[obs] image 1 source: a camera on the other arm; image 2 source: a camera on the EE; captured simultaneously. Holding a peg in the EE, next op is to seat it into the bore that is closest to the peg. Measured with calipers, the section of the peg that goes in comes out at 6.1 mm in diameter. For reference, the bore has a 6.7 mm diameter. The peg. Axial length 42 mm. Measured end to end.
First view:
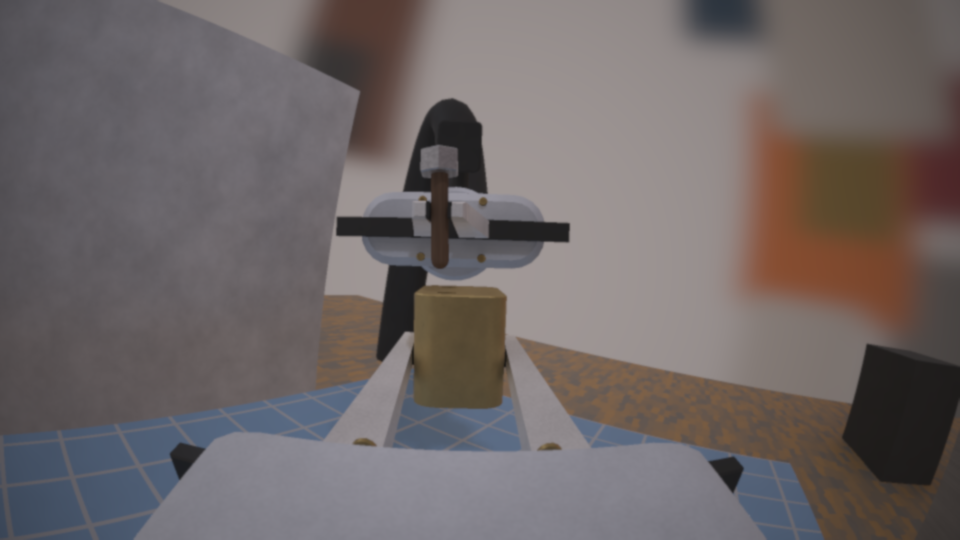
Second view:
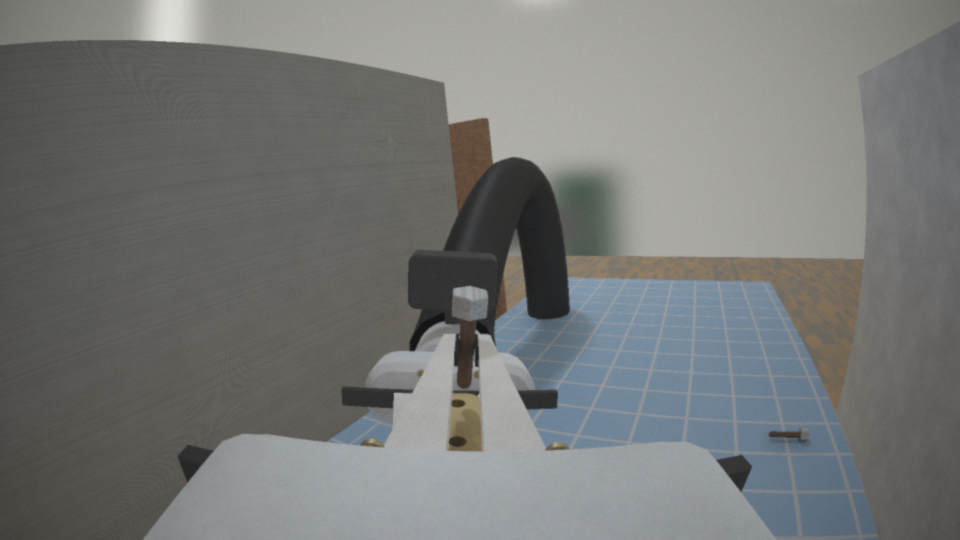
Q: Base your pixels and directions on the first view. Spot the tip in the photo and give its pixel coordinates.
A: (440, 268)
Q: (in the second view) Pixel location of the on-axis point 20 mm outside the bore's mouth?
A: (457, 360)
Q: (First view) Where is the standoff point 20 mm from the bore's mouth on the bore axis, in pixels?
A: (448, 234)
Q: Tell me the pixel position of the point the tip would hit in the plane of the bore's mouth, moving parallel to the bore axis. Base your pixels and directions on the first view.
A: (439, 292)
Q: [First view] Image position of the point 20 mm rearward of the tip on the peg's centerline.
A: (439, 211)
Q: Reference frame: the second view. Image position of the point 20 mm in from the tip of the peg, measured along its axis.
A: (466, 345)
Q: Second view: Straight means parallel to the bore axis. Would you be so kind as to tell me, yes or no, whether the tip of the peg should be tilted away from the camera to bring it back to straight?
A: No
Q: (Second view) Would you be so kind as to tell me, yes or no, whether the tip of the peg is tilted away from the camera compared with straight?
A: Yes
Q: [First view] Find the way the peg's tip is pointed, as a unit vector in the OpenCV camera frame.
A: [0.02, 1.00, -0.07]
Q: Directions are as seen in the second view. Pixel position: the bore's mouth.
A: (457, 403)
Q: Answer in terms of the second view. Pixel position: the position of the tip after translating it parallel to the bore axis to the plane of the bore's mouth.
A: (463, 404)
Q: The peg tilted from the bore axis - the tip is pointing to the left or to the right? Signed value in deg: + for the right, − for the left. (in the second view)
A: -3
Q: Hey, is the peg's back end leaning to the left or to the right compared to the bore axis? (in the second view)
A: right
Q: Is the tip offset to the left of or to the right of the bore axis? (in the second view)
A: right
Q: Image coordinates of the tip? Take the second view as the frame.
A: (463, 387)
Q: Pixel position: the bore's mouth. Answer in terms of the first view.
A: (446, 292)
